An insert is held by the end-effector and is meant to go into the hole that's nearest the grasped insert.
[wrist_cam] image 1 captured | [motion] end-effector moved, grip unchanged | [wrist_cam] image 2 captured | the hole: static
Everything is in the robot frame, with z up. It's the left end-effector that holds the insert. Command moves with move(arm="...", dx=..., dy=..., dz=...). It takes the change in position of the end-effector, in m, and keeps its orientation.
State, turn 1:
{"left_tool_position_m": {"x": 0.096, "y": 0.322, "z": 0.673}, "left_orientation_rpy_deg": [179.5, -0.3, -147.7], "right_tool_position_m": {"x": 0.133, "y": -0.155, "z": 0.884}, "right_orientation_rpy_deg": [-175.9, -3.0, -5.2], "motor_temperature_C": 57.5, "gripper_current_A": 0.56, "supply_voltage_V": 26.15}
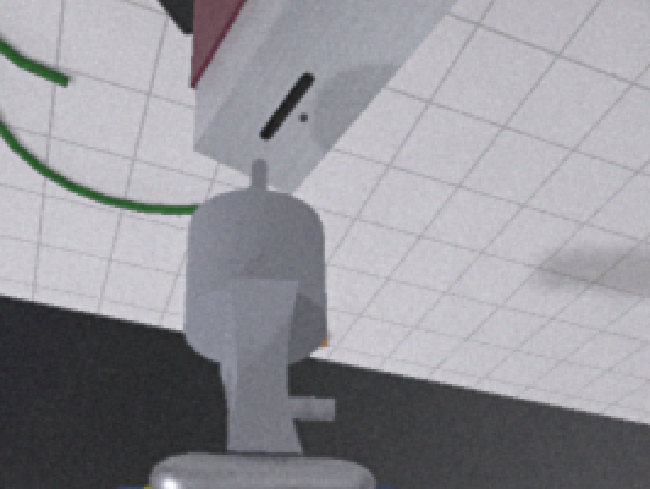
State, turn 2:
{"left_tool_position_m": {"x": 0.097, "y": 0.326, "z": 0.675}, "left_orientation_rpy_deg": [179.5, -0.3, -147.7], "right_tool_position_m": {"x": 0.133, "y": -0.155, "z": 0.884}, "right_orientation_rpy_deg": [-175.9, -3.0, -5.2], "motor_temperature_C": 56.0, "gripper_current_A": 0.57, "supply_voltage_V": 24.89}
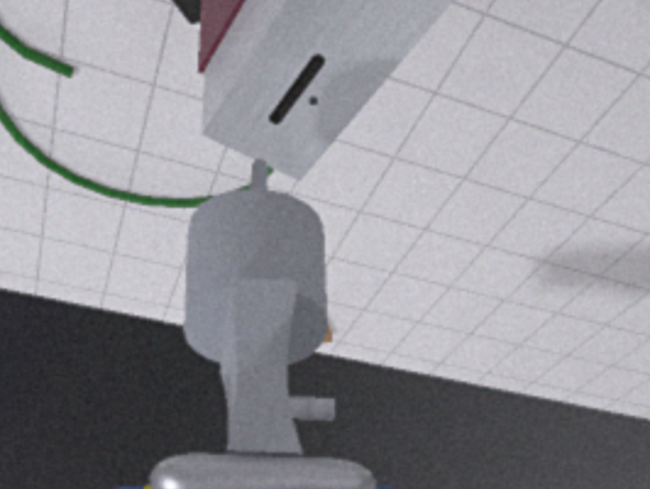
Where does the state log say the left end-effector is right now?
{"x": 0.097, "y": 0.326, "z": 0.675}
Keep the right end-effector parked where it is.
move(arm="right", dx=0.000, dy=0.000, dz=0.000)
